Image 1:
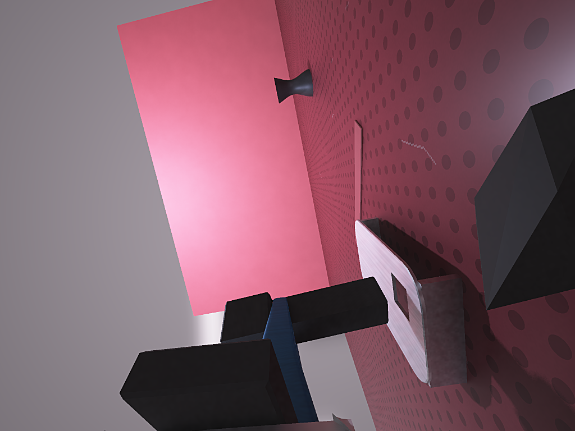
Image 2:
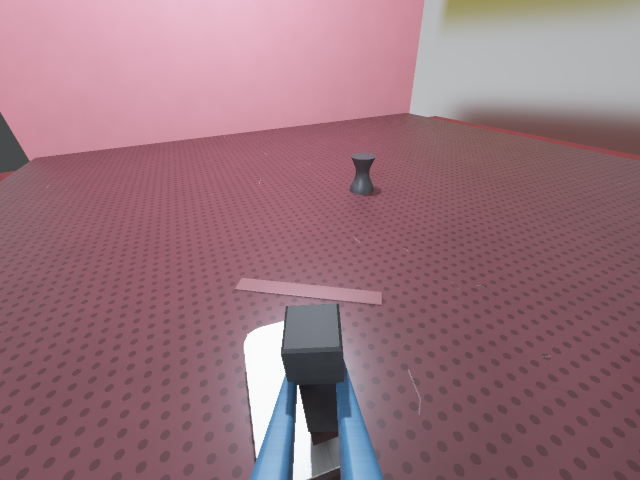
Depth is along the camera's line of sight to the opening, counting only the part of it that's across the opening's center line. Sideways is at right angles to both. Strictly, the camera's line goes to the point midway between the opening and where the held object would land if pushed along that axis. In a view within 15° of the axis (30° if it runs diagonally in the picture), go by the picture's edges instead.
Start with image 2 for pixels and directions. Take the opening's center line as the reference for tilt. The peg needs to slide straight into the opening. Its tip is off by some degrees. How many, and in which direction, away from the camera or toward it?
2 degrees, away from the camera.

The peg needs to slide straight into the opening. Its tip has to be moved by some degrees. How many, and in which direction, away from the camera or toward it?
2 degrees, toward the camera.

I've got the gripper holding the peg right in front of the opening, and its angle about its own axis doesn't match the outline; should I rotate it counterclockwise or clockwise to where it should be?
Rotate it 18° counterclockwise.

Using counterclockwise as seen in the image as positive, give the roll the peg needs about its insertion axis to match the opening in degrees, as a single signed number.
18

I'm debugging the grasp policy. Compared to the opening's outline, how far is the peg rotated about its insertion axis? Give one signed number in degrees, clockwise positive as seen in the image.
18°

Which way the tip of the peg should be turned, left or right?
It should be turned to the left.

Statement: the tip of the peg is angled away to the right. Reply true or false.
true
